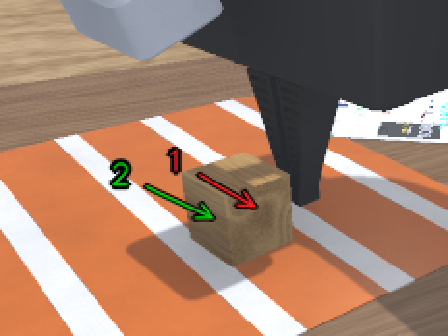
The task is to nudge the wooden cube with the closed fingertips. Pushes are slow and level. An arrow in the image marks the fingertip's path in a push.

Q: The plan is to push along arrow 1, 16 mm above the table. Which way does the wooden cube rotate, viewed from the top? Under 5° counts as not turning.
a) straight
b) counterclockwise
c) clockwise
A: c
